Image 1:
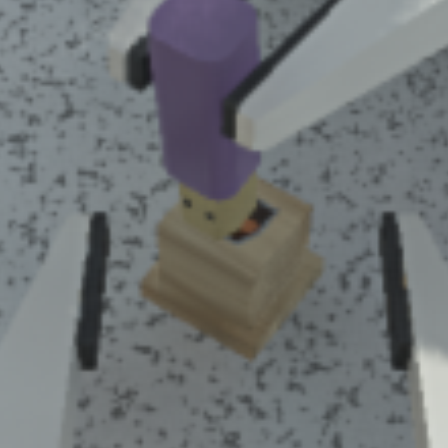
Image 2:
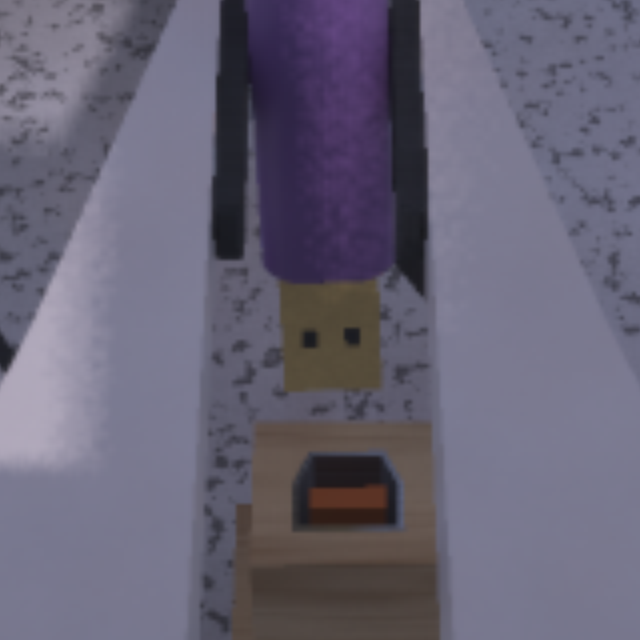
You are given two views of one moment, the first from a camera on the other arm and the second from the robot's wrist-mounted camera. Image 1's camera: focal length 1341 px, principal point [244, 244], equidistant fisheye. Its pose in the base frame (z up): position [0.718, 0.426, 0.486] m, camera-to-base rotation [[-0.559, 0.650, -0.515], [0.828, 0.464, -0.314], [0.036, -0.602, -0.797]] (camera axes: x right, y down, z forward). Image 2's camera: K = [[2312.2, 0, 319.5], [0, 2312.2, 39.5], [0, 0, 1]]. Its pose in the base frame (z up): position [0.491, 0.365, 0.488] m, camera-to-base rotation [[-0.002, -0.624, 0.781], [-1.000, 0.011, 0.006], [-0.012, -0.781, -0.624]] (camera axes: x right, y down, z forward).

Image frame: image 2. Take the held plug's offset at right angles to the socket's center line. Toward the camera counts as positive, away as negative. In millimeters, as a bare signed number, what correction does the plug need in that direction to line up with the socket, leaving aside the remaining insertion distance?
6.6

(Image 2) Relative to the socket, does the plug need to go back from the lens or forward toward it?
Forward toward the lens, 6.6 mm.

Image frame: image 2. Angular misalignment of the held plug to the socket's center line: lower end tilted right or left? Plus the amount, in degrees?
right, 1 degree

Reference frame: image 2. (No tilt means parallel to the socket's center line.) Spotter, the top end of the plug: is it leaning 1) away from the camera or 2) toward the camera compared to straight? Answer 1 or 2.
1

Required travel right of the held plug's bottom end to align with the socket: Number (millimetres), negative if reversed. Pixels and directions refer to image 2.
1.1

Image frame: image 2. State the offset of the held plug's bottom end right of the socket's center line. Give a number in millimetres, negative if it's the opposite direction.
-1.1
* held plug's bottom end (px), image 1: [216, 212]
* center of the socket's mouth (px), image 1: [235, 215]
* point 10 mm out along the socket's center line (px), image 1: [238, 169]
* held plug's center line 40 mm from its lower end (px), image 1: [202, 20]
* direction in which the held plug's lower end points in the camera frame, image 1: [0.02, 0.50, 0.87]
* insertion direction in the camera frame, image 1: [-0.04, 0.60, 0.80]
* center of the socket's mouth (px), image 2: [347, 490]
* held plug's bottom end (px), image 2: [333, 364]
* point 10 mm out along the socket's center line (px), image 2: [347, 409]
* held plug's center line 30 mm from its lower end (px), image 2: [320, 59]
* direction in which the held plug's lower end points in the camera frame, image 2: [0.04, 0.86, 0.51]
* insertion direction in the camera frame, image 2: [0.01, 0.78, 0.62]
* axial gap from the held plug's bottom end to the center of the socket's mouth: 8.3 mm
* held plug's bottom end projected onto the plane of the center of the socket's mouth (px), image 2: [334, 431]
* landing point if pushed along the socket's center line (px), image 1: [215, 249]

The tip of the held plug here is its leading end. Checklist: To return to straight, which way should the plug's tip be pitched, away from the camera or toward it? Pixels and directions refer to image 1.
The tip should be pitched 7° toward the camera.

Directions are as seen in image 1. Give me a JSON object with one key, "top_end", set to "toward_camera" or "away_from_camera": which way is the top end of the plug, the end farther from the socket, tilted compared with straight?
{"top_end": "toward_camera"}
